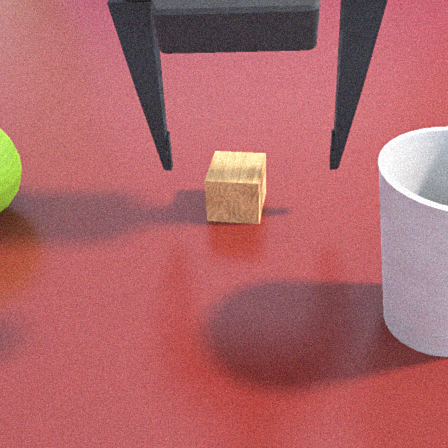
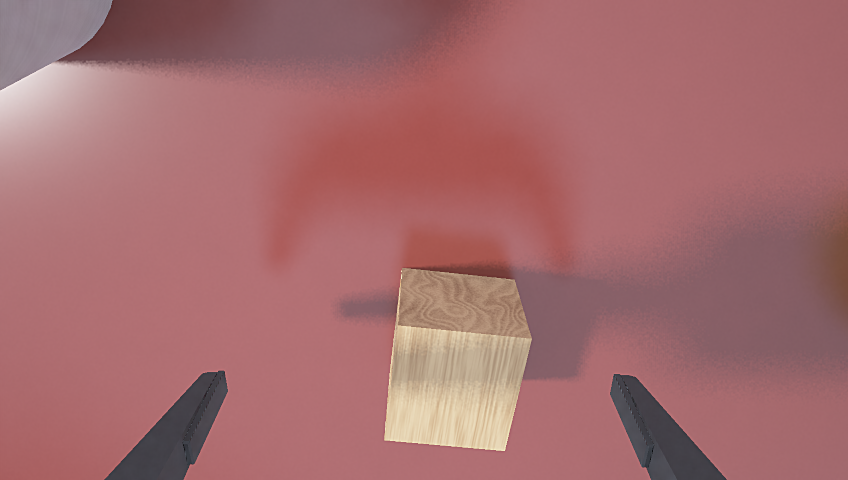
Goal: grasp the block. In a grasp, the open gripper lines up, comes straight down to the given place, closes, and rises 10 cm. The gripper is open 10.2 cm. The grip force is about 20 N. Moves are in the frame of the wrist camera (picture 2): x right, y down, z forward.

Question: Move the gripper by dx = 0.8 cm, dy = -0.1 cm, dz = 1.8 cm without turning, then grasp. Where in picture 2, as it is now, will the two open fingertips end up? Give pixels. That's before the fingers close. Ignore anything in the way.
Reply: (276, 361) and (619, 364)

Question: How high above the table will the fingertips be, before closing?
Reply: 1.6 cm

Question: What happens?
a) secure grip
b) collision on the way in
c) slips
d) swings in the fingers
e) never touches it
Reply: a
